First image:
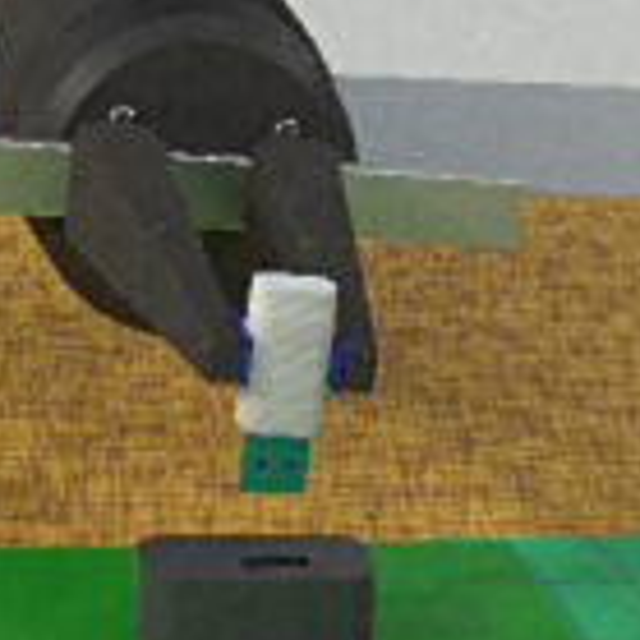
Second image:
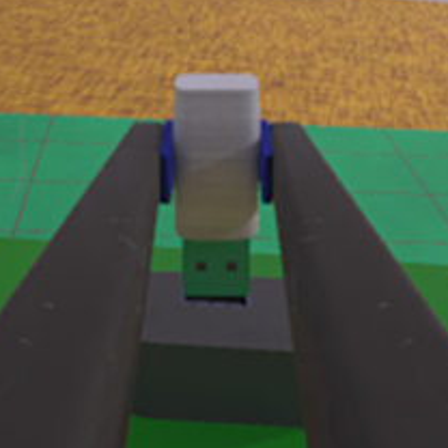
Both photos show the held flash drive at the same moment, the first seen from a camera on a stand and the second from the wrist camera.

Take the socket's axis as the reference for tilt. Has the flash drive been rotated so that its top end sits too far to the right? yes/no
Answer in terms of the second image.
no
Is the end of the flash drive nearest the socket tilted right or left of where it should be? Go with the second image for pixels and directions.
right
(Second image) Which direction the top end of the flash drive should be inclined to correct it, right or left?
It should be inclined to the right.
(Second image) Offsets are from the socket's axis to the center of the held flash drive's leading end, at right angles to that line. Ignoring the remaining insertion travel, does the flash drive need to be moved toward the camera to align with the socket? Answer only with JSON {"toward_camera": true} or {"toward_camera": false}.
{"toward_camera": false}
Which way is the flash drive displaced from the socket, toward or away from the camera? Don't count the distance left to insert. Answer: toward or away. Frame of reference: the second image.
toward
